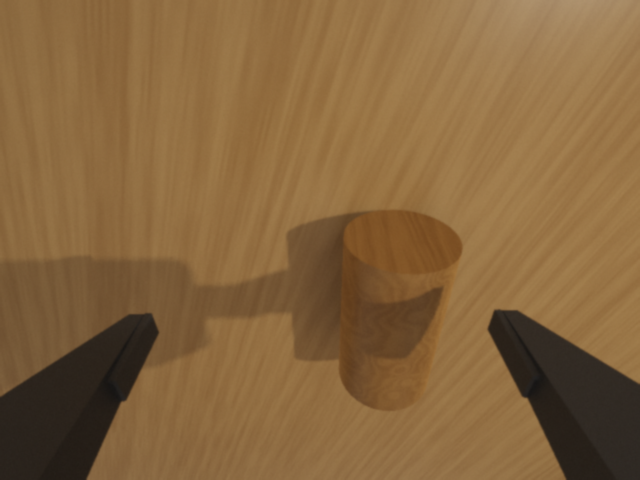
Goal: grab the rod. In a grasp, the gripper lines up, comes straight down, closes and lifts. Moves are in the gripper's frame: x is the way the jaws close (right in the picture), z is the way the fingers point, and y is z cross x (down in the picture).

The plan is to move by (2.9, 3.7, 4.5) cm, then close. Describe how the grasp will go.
It's held firmly, and lifts cleanly.

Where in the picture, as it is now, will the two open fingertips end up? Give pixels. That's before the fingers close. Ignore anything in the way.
(284, 304) and (494, 302)
